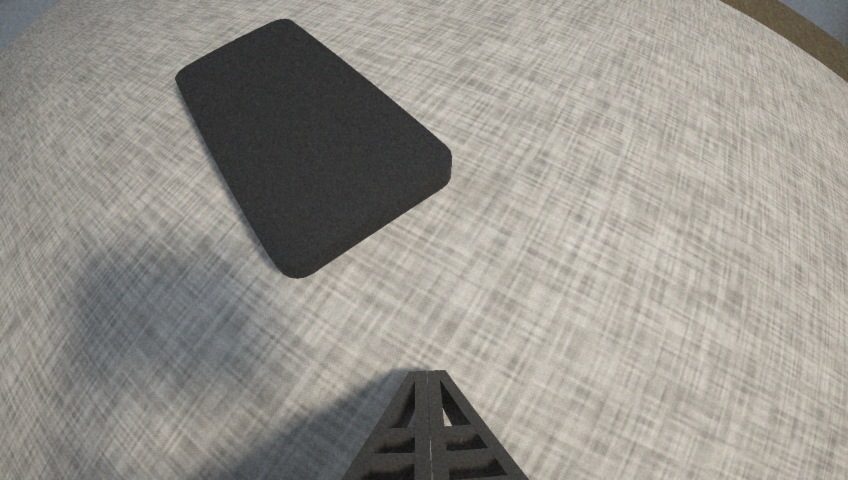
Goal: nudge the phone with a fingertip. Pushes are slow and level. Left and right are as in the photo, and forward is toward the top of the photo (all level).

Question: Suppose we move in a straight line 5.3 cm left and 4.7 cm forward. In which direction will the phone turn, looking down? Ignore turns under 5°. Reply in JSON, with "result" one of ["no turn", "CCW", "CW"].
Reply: {"result": "CW"}

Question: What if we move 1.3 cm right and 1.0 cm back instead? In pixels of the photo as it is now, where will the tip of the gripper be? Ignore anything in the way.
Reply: (483, 422)

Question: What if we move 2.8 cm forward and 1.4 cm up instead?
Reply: (424, 254)

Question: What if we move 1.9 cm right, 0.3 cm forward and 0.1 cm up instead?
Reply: (504, 367)
